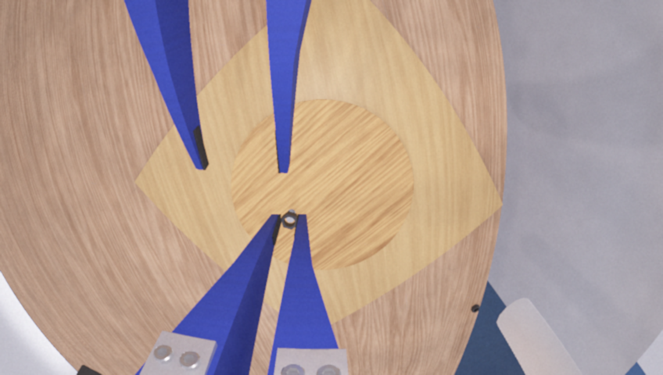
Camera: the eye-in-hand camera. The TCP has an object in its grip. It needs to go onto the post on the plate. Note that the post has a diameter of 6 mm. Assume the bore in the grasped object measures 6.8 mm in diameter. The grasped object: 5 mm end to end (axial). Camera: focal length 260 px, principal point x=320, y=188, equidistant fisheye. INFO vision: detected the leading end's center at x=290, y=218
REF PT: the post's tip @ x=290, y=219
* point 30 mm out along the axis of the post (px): x=285, y=241
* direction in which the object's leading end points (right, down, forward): [0.00, -0.35, 0.94]
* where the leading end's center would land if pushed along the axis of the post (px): x=292, y=206

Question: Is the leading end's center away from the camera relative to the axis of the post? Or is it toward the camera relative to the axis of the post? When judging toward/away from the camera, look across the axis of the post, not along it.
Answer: toward

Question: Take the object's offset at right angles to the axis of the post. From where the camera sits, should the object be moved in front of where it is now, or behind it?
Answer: behind

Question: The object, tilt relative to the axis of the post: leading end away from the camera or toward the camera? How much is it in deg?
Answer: Unclear from this view: probably between 15° toward and 19° away. A closer look or another angle would help.

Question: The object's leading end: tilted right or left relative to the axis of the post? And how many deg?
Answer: Can't tell exactly from this view: probably between 18° left and 15° right. I'd look again from closer, or from another side.
